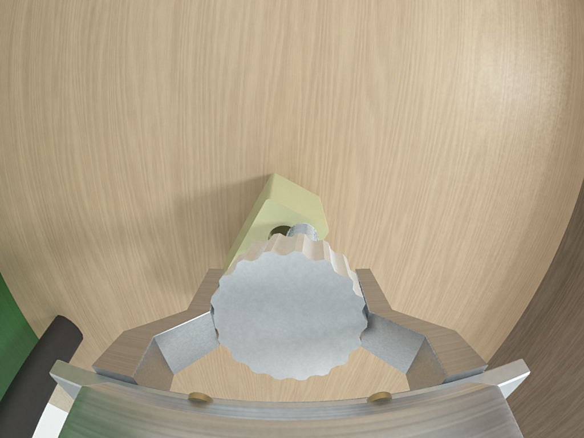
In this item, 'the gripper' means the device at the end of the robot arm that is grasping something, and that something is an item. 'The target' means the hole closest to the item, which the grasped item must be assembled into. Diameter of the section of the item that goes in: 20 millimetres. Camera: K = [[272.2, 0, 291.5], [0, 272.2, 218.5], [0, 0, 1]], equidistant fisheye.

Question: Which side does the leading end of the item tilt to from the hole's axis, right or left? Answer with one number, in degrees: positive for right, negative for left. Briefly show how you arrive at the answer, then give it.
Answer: Leading end at (302, 237)
50 mm back along its center line: (297, 268)
If it were straight, that would be at (306, 290)
The difference has a component of 9.6 px left
At about 2.18 px/mm, that's 9.6 / 2.18 = 4.4 mm
Its rear end leans asin(4.4 / 50) = 5° that way, so its leading end points right
Answer: 5
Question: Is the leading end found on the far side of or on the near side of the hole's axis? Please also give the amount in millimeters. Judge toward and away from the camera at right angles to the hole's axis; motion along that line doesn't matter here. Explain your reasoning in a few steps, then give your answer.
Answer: Leading end at (302, 237), hole at (284, 239)
Gap along the axis ≈ 9.1 mm
Pushed straight in, it lands at (301, 230)
Its miss has a component of 8.6 px to the near side
Scale that way ≈ 1.32 px/mm
Offset = 8.6 / 1.32 = 6.5 mm
Answer: Near side, 6.5 mm
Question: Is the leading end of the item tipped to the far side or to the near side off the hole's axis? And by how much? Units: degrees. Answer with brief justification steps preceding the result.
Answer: If it were straight, the item would be seen about 30° from end-on
It's seen about 16° from end-on
Its rear end leans 30 - 16 = 14° to the near side, so its leading end points to the far side
Answer: Far side, 14°
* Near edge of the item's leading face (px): (302, 223)
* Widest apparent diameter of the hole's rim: 32 px
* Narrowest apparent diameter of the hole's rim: 27 px
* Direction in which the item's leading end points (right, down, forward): [0.09, -0.21, 0.97]
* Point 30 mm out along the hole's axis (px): (283, 266)
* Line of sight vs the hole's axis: 31°
